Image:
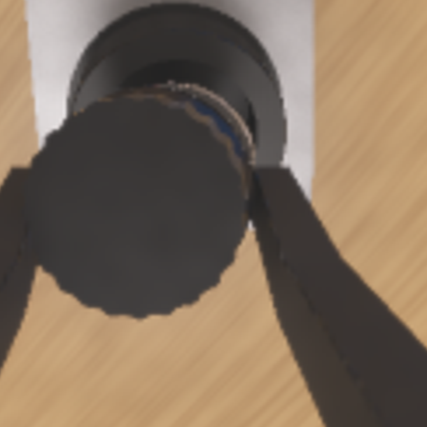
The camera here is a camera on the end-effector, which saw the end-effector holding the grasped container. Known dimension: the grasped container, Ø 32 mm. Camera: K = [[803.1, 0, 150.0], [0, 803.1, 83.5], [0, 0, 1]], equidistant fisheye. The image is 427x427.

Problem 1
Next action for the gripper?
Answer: Tilt the grasped container's rear end 6° to the right and 15° further from the camera, pivoting on its leading end. Shift the grasped container 2.5 mm nearer to the camera. Then guide it straight in.
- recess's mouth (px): (177, 137)
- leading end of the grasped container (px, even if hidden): (176, 161)
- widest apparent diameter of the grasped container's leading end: 137 px
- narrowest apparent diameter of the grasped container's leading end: 134 px
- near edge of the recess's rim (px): (170, 60)
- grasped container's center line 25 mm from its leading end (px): (161, 177)
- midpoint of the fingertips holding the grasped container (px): (150, 194)
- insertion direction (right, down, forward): [0.00, -0.27, 0.96]
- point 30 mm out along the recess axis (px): (183, 195)
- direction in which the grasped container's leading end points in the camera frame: [0.14, -0.02, 0.99]
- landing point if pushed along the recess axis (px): (175, 149)
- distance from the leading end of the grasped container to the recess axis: 2.6 mm
